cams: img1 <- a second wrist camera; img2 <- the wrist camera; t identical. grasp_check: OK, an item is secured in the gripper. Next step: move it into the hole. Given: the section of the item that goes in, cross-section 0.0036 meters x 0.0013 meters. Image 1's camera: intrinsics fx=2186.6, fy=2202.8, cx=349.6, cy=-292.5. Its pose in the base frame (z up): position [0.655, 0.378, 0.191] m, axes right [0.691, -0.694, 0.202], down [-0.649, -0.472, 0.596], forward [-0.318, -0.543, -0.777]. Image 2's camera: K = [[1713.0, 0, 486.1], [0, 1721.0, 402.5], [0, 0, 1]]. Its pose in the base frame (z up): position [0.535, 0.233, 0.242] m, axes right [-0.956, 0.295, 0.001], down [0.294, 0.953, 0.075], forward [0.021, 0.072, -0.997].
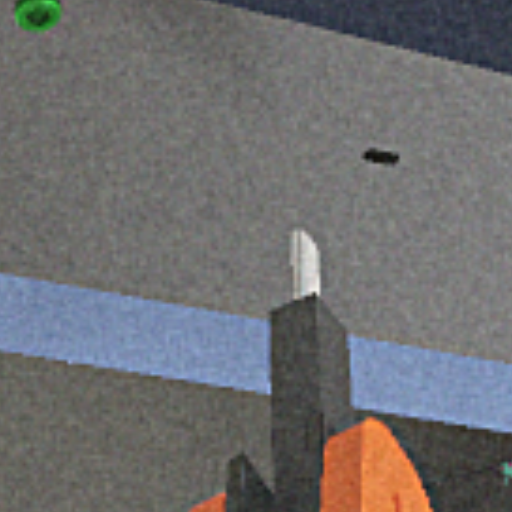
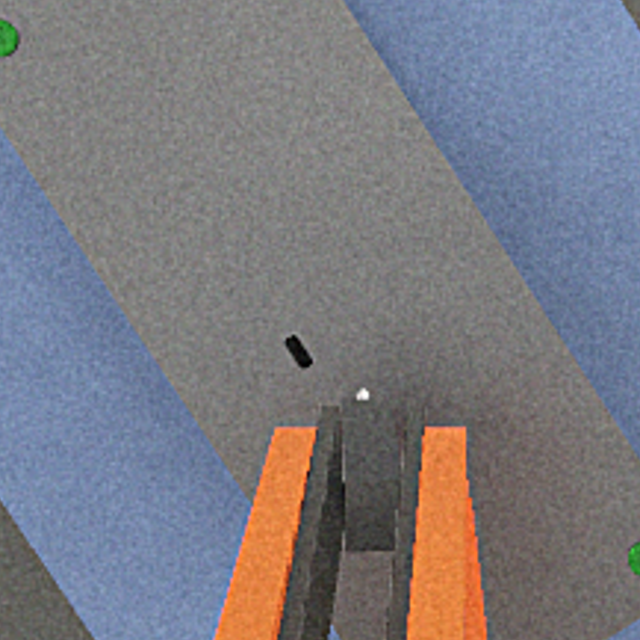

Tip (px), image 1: [304, 239]
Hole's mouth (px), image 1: [381, 157]
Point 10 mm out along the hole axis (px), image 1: [403, 235]
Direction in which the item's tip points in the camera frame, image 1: [-0.05, -0.53, 0.84]
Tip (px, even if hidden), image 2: [363, 405]
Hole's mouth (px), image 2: [298, 352]
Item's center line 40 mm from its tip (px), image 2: [373, 510]
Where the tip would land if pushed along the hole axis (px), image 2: [369, 399]
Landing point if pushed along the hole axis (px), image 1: [287, 166]
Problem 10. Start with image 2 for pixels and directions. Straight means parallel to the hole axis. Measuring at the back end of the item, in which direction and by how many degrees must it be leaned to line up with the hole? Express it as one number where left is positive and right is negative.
+5°
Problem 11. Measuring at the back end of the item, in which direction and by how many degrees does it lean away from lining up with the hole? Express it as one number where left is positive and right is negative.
-5°
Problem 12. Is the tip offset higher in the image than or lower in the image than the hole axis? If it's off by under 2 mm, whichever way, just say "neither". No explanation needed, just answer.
Lower
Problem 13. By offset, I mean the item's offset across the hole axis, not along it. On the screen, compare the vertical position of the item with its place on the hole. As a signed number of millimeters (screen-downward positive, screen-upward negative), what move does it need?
-5.3 mm
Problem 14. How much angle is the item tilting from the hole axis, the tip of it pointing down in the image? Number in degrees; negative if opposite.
-9
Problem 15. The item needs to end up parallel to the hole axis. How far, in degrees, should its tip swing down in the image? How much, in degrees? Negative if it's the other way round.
+9
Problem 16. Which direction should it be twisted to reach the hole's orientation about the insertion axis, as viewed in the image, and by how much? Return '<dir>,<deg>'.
counterclockwise,33
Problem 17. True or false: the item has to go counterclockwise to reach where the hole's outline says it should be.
True.
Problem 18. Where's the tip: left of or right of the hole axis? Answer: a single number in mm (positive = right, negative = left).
+8.0
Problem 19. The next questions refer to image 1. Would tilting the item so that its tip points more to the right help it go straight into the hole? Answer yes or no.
no
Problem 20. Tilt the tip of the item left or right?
Left
